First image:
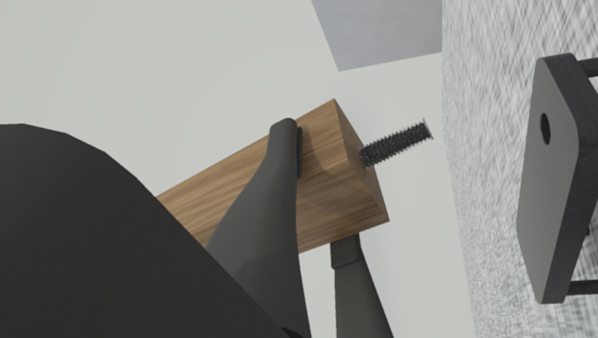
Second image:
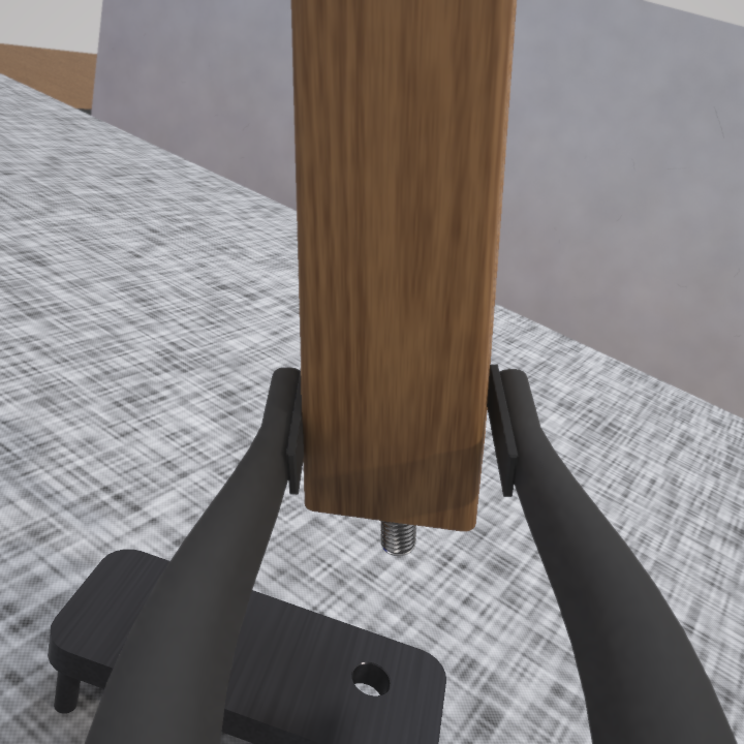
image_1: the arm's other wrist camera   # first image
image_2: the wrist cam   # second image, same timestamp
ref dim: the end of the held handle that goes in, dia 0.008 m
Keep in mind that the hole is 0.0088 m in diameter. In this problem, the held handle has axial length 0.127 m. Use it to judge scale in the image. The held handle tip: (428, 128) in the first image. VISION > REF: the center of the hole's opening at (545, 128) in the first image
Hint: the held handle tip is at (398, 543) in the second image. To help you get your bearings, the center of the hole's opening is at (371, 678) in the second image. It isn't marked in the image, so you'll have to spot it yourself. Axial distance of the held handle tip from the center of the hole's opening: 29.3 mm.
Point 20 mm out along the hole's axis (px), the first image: (466, 139)
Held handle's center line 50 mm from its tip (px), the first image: (291, 190)
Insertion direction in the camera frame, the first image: [0.96, -0.13, -0.26]
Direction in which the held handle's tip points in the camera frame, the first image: [0.87, -0.40, -0.29]
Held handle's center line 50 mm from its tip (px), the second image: (403, 353)
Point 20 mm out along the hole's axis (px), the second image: (395, 614)
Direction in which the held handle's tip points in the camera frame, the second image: [0.00, 0.83, 0.56]
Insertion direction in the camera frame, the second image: [-0.26, 0.86, 0.44]
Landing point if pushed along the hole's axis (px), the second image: (364, 637)
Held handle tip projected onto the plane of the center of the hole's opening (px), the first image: (532, 113)

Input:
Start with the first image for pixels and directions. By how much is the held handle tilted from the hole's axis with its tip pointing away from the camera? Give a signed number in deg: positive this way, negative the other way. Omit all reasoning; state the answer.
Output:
-2

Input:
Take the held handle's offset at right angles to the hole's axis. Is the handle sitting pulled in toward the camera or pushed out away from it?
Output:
Pushed out away from the camera, 11 mm.

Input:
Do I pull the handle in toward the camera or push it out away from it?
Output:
Pull it in toward the camera, 11 mm.

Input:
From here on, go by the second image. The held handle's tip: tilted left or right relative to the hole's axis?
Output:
Right

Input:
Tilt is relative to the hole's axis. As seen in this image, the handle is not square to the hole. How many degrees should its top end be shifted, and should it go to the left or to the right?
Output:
13 degrees, to the right

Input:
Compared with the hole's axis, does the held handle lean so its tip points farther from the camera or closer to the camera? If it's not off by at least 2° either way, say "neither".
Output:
Farther

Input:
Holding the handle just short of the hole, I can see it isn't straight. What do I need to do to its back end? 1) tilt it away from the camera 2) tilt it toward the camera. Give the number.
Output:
1
